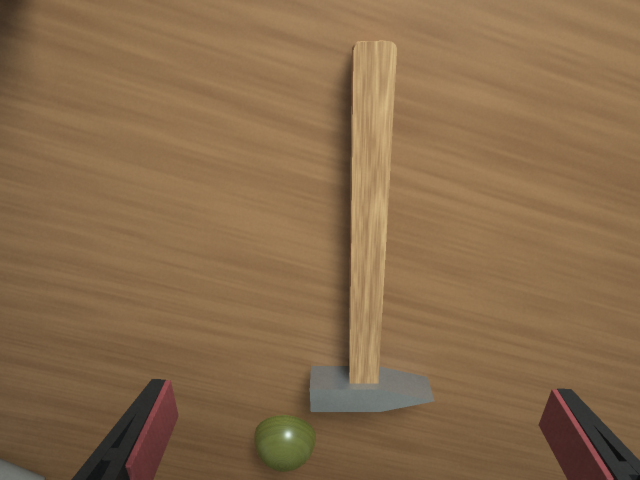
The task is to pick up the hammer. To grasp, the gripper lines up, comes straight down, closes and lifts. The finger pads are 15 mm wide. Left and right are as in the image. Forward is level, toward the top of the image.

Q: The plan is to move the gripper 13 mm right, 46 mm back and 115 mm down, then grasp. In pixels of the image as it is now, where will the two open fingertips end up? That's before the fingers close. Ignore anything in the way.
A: (274, 298) and (455, 302)

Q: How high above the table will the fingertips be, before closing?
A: 6 mm

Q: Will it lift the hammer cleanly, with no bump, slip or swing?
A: Yes
